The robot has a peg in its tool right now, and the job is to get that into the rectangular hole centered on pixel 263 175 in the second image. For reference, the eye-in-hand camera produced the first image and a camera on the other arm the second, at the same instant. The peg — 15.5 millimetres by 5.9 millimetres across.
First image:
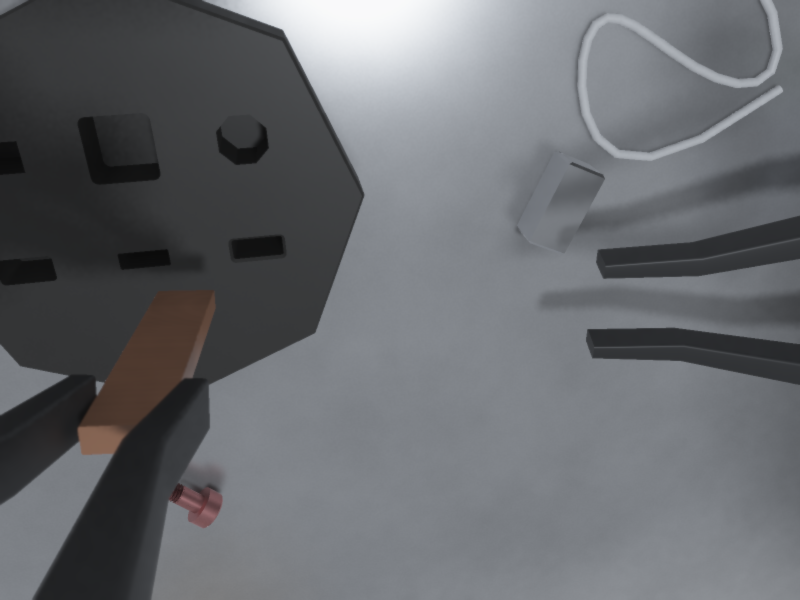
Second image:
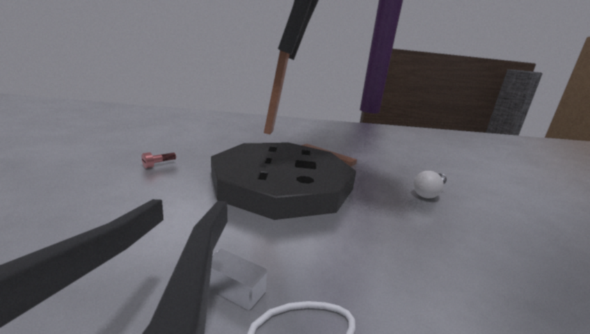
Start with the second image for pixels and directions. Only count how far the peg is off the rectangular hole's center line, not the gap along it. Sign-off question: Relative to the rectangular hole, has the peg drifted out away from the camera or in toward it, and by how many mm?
Out away from the camera, 19 mm

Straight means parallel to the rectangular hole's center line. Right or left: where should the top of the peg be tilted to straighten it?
left

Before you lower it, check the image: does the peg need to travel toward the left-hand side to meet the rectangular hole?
Yes
